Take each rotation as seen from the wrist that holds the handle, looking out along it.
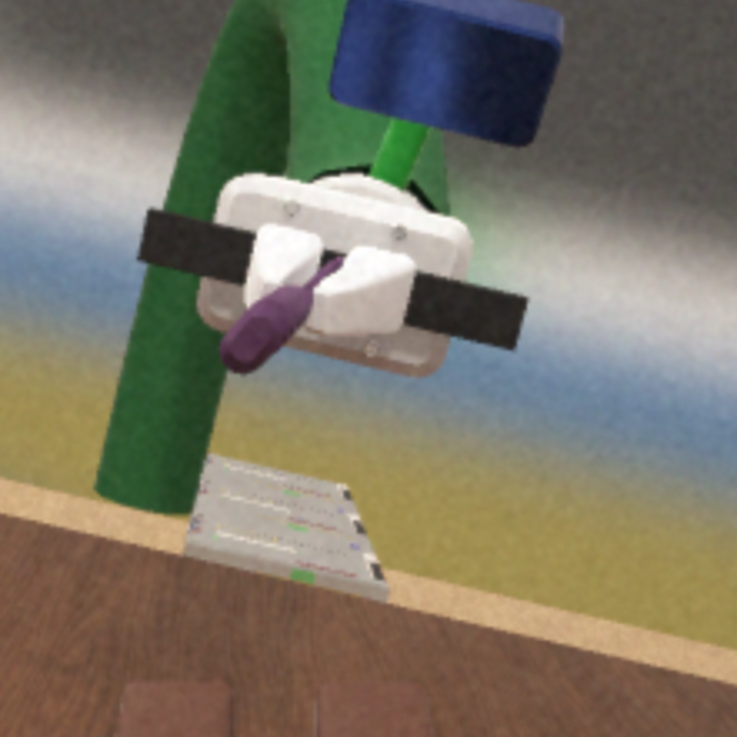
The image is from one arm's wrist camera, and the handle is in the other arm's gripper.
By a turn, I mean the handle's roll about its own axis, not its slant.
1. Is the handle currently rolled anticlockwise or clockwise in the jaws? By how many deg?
anticlockwise, 27°
